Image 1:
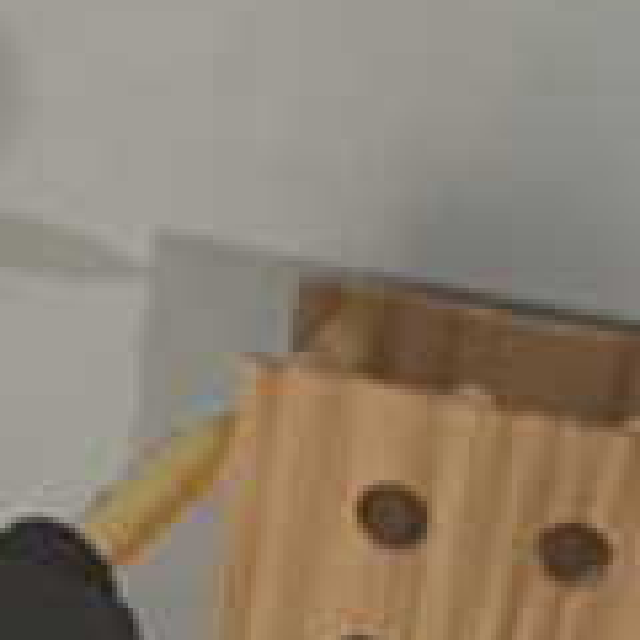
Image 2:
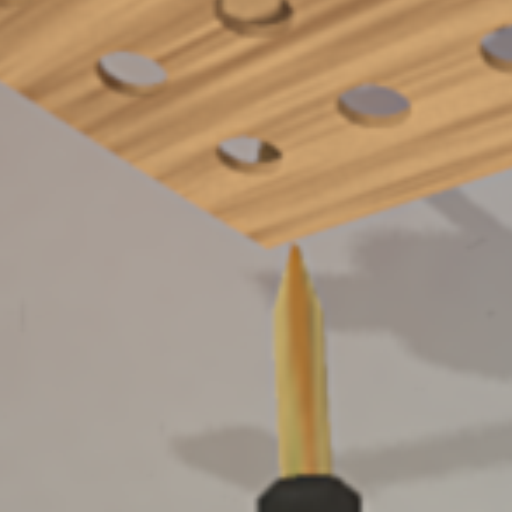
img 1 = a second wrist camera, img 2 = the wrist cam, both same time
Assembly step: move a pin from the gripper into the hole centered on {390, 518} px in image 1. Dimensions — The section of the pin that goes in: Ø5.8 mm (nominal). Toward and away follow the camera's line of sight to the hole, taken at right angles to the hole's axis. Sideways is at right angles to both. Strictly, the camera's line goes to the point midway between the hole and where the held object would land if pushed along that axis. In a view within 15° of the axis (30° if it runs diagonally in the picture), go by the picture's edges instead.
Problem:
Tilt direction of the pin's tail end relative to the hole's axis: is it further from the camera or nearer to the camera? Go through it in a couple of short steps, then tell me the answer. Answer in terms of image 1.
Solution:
Tip at (236, 415)
20 mm back along its center line: (123, 519)
If it were straight, that would be at (162, 517)
The difference has a component of 23.1 px further from the camera
At about 9.95 px/mm, that's 23.1 / 9.95 = 2.3 mm
Its tail end leans asin(2.3 / 20) = 7° that way, so its tip points nearer to the camera
=> further
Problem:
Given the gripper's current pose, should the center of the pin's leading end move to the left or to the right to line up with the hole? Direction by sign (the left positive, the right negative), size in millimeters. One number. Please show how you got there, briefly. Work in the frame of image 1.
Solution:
Tip at (236, 415), hole at (390, 518)
Gap along the axis ≈ 1.1 mm
Pushed straight in, it lands at (239, 410)
Its miss has a component of 185.0 px to the left
Scale that way ≈ 10.87 px/mm
Offset = 185.0 / 10.87 = 17.0 mm
=> -17.0
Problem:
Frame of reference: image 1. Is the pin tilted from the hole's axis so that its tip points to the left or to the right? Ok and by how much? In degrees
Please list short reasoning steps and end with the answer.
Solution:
Tip at (236, 415)
20 mm back along its center line: (123, 519)
If it were straight, that would be at (162, 517)
The difference has a component of 33.5 px to the left
At about 12.14 px/mm, that's 33.5 / 12.14 = 2.8 mm
Its tail end leans asin(2.8 / 20) = 8° that way, so its tip points to the right
=> 8° right
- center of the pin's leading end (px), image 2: (295, 245)
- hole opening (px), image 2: (250, 156)
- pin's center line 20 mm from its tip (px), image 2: (302, 409)
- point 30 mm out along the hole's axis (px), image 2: (205, 423)
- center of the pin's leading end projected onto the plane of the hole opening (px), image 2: (296, 236)
